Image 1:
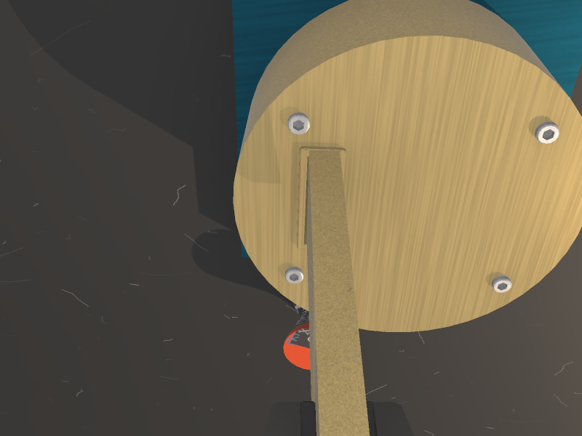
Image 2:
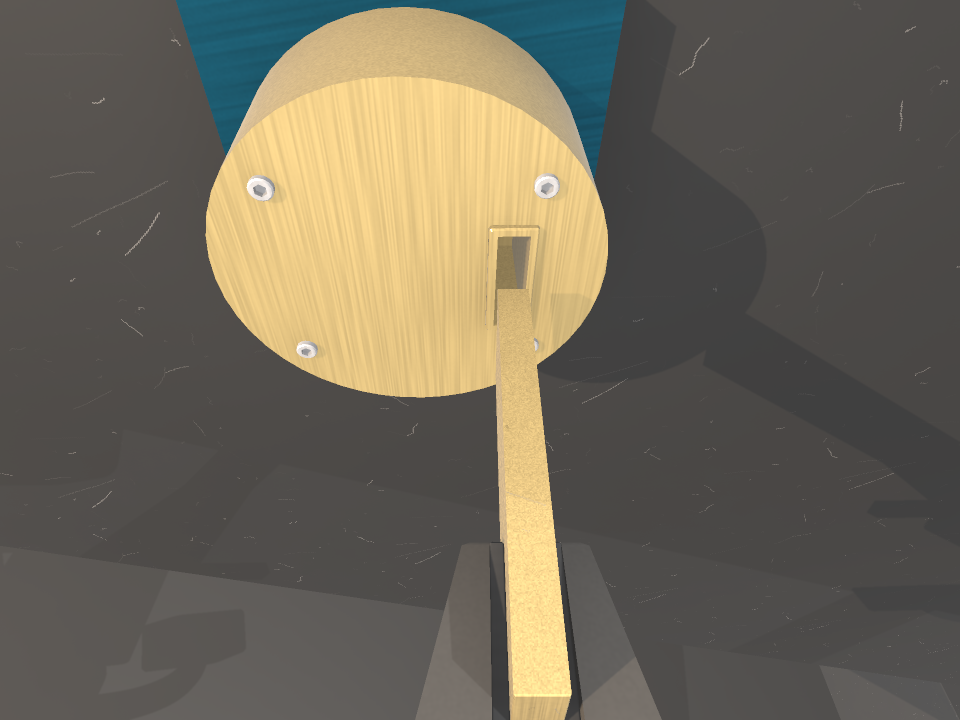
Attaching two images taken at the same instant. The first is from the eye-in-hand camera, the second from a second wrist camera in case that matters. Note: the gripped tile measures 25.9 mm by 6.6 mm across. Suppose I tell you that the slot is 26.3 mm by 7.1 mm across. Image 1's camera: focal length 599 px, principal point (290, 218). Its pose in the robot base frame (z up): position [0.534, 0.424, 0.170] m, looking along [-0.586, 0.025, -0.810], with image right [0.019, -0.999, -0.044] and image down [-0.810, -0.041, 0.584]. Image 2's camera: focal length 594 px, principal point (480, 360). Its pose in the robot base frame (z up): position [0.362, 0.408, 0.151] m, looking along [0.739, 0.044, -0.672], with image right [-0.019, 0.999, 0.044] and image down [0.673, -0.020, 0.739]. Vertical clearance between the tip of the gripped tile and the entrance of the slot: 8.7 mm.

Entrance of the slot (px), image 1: (319, 203)
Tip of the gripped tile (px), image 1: (322, 196)
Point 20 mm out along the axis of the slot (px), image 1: (319, 254)
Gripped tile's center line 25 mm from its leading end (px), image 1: (327, 277)
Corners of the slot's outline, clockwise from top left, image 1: (307, 156), (337, 157), (331, 245), (303, 244)
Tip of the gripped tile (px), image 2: (511, 335)
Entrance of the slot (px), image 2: (510, 284)
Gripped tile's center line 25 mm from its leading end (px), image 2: (516, 416)
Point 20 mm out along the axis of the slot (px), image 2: (518, 347)
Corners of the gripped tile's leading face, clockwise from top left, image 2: (497, 288), (528, 288), (522, 376), (495, 376)
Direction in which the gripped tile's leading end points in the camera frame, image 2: [0.00, -0.67, 0.75]
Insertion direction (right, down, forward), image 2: [-0.04, -0.74, 0.67]
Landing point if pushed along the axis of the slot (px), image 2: (508, 309)
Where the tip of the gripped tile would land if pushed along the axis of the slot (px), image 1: (322, 176)

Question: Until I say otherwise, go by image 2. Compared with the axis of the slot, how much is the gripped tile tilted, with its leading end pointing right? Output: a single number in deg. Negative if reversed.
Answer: 2

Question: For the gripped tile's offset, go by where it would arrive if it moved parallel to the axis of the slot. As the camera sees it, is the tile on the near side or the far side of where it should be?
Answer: the far side

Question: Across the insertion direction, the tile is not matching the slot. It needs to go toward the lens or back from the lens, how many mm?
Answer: Toward the lens, 7.7 mm.

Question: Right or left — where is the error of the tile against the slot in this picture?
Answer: Left

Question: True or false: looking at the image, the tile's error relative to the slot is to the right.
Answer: False

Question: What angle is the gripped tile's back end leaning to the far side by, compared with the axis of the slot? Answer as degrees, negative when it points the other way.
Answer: -6

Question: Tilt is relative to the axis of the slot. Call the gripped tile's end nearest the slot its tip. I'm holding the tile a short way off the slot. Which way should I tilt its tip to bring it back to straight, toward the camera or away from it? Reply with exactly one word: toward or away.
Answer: toward
